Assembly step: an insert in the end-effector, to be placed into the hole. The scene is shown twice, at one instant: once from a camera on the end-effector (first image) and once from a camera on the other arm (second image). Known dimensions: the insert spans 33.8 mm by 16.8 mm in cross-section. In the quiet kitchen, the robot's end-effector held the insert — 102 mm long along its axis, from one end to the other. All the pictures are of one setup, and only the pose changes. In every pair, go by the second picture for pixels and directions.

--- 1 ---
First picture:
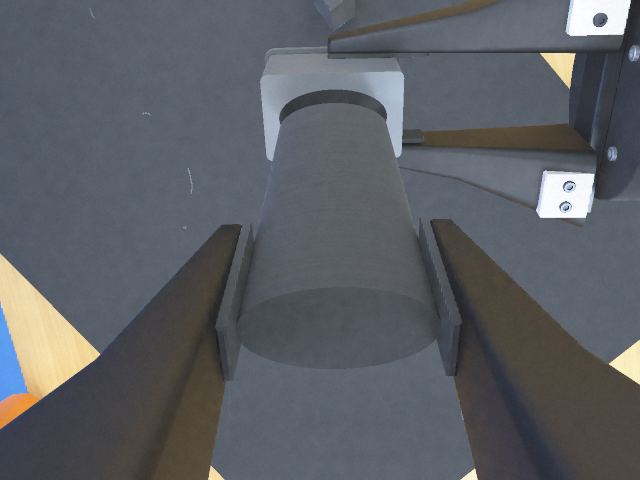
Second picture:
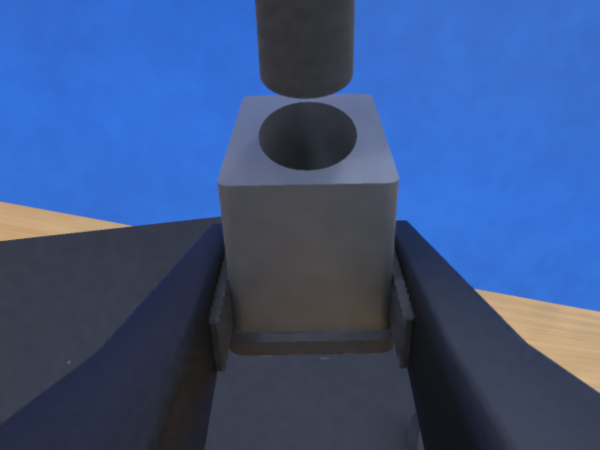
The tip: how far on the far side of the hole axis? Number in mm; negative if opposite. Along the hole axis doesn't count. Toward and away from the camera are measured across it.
0.0

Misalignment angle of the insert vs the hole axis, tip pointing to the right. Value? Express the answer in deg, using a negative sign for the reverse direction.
0.0

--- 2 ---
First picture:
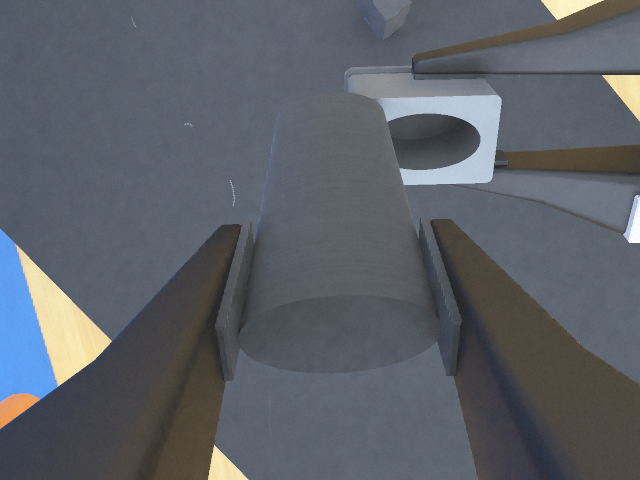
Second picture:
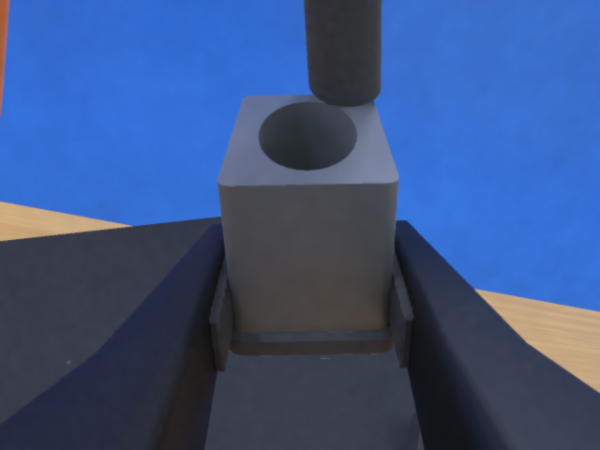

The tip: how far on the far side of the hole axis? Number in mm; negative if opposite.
+29.9

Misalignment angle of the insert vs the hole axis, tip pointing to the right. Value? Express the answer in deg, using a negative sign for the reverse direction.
+2.4

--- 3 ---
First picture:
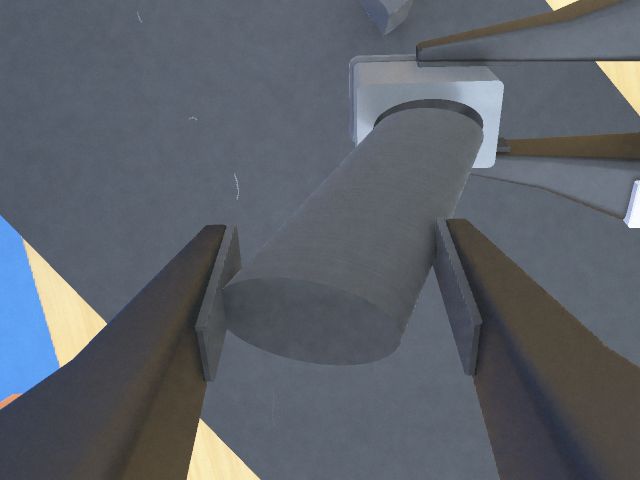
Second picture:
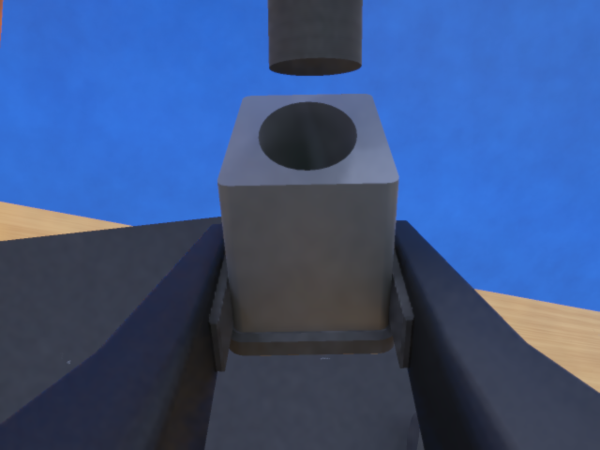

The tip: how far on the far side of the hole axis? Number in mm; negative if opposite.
+2.0

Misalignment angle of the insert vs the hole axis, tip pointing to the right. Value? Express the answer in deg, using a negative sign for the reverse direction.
-0.8

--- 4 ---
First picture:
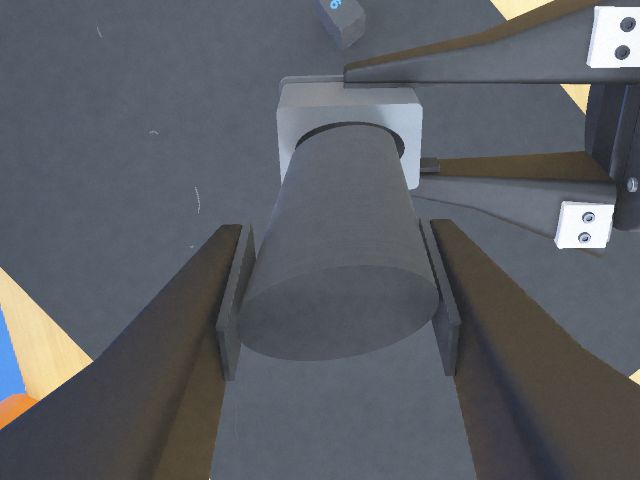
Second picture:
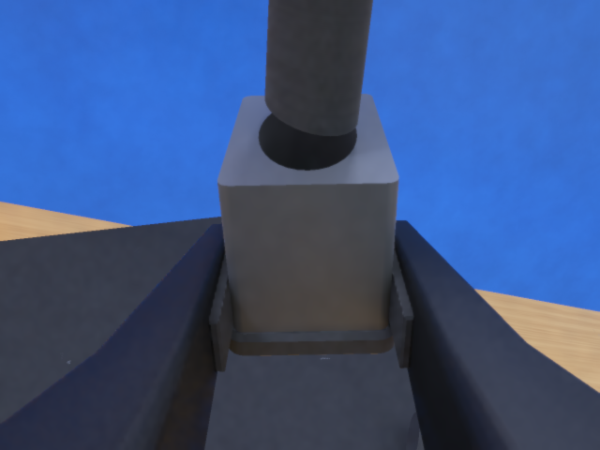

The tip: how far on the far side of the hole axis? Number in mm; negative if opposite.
+2.5

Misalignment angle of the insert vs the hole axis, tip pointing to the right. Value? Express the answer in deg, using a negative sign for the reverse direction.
-5.5

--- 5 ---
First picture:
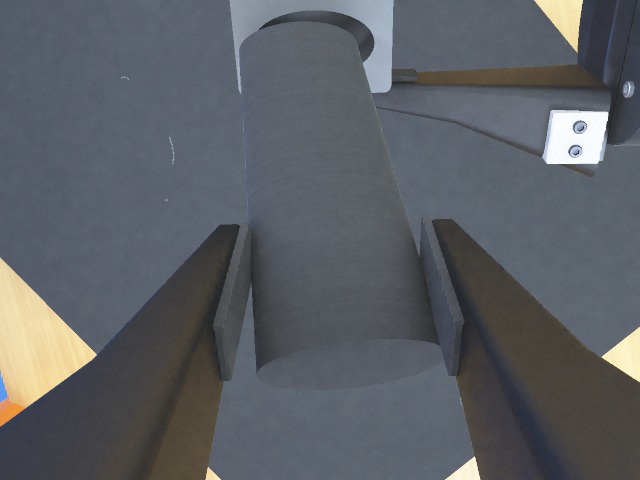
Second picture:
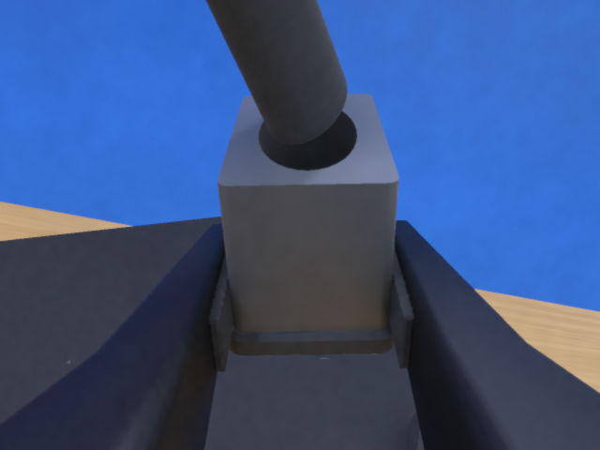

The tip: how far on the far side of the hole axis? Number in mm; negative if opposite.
+4.1

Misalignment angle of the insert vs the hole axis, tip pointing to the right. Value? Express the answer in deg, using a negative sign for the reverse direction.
+20.3

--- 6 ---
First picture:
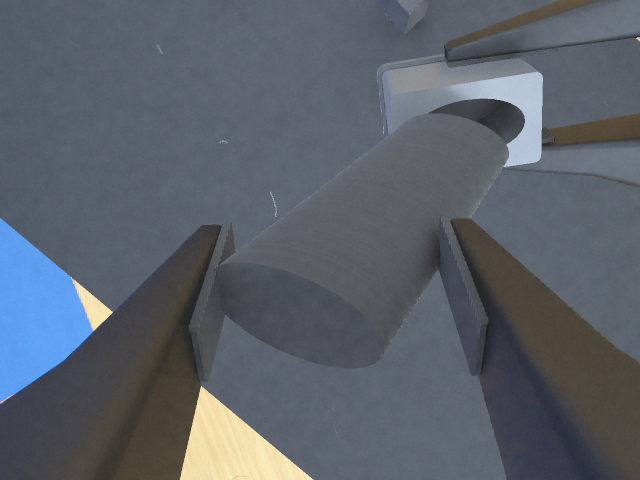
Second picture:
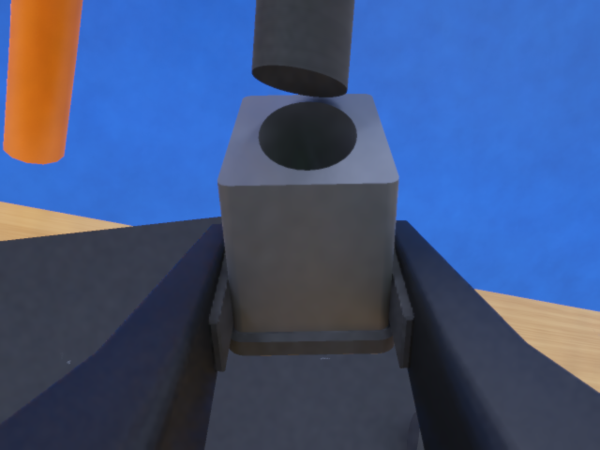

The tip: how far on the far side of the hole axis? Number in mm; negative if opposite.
+5.7

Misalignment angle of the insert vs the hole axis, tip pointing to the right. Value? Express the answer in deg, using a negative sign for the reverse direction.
-5.7
